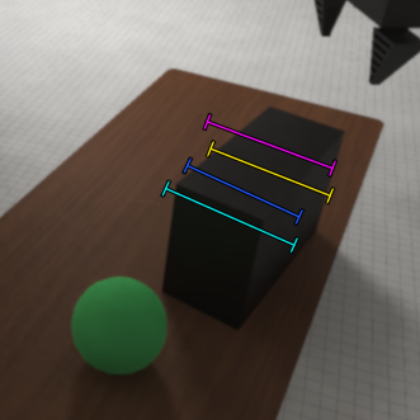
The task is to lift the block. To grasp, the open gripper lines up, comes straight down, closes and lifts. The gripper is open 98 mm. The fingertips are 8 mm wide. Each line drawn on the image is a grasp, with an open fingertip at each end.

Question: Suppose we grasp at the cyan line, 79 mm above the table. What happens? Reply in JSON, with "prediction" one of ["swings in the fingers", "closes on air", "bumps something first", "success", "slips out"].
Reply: {"prediction": "swings in the fingers"}
